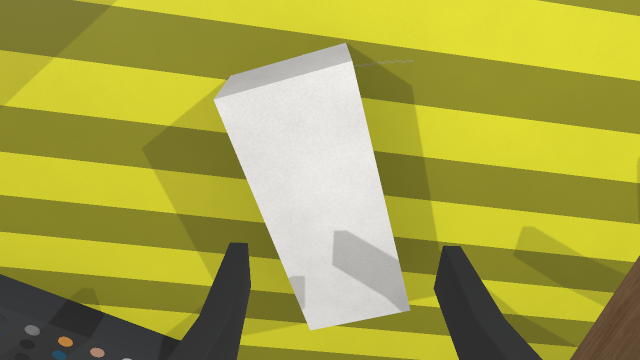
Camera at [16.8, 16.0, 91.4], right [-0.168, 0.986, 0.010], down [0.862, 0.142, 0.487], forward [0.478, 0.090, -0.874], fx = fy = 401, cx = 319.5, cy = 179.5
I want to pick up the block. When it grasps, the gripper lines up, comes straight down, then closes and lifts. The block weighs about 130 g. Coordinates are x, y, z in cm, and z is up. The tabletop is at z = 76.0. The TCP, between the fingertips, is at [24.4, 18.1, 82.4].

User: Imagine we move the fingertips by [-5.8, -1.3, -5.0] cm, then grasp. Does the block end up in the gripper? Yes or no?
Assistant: No

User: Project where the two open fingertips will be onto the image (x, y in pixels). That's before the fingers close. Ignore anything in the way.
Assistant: [246, 23] and [414, 27]

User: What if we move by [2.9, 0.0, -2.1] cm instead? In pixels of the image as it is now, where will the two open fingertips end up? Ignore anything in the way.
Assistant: [251, 287] and [399, 288]

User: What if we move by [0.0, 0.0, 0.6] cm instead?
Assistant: [246, 280] and [443, 283]

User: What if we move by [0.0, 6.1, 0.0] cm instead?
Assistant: [449, 290] and [627, 292]

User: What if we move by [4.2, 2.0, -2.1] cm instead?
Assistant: [299, 317] and [440, 318]

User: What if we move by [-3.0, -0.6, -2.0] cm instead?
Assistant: [246, 141] and [431, 144]

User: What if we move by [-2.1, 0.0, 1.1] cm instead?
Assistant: [250, 229] and [477, 233]

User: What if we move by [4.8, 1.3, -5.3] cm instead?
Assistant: [286, 271] and [404, 272]
